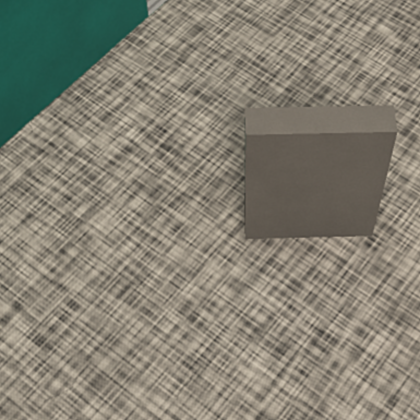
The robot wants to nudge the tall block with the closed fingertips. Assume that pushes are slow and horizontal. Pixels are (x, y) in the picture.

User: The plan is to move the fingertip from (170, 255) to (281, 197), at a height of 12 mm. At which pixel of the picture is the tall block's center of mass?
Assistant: (313, 177)

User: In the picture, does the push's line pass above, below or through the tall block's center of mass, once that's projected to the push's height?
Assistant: Above it

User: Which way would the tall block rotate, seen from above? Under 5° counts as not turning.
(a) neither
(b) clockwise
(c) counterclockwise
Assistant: b
